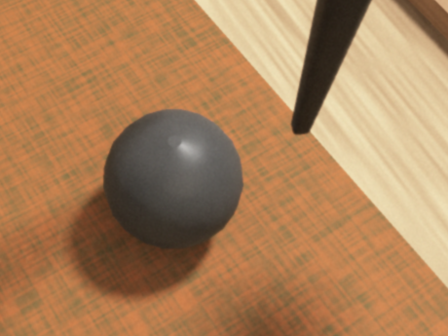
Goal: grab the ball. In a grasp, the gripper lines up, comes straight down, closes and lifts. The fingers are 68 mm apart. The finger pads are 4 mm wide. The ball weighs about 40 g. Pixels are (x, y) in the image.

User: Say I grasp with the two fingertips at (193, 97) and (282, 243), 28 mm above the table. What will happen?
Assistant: A finger catches its edge, and pushes it aside.
